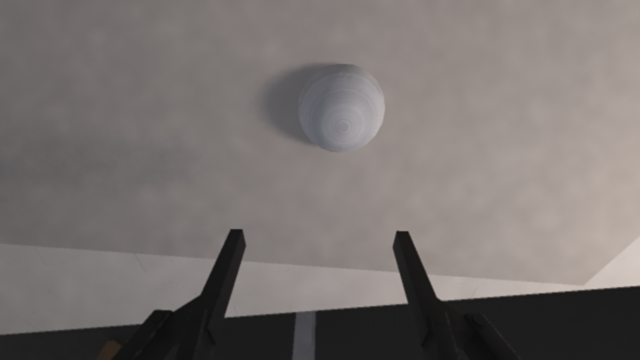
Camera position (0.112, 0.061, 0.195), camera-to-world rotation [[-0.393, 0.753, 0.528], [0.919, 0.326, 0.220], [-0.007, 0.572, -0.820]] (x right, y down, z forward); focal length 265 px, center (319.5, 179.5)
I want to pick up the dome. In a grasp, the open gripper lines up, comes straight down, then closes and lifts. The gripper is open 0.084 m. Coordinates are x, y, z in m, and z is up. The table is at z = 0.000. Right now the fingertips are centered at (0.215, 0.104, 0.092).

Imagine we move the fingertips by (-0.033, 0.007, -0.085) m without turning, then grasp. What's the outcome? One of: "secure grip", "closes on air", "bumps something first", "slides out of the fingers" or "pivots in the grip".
secure grip
